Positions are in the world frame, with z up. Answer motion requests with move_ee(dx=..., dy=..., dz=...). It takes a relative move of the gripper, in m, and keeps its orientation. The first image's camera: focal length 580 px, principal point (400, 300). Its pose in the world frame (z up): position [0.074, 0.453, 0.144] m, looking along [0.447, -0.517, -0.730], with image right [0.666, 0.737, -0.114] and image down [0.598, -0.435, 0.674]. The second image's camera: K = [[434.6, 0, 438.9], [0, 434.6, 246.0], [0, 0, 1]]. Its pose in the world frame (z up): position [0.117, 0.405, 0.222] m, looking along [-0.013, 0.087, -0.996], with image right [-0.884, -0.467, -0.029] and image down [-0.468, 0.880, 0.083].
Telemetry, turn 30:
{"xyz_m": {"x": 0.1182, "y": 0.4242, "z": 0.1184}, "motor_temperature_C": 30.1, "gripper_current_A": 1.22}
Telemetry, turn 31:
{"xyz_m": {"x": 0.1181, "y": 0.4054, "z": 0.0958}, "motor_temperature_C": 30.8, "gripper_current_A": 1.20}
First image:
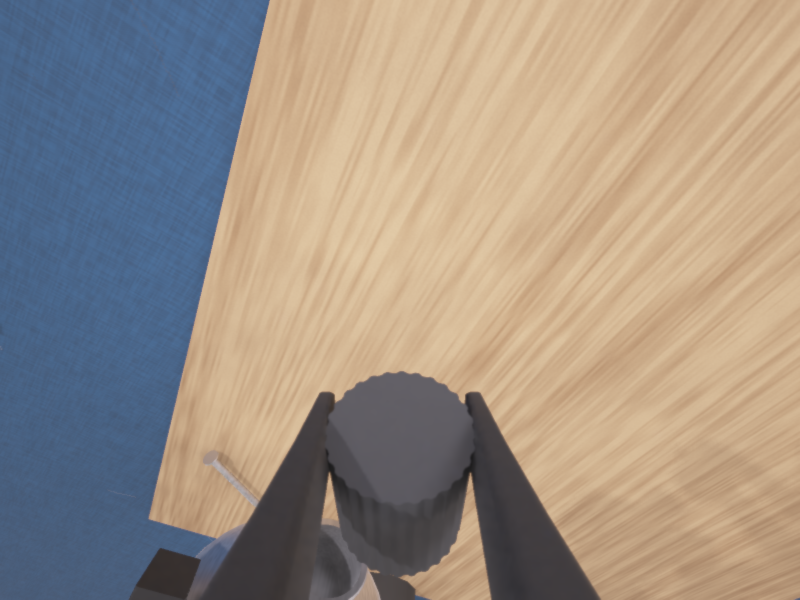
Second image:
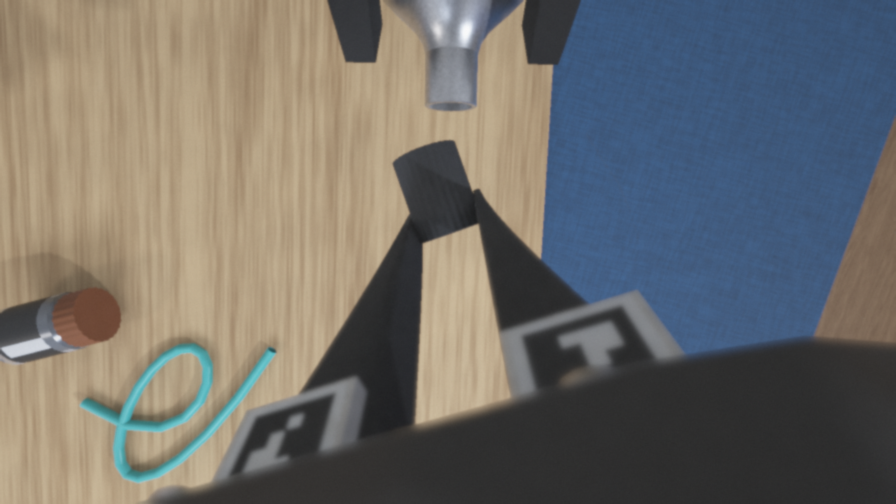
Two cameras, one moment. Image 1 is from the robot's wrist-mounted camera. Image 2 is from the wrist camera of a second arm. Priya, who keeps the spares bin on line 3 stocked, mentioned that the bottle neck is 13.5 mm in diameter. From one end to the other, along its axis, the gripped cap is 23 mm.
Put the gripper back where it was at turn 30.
move_ee(dx=0.0001, dy=0.0188, dz=0.0226)
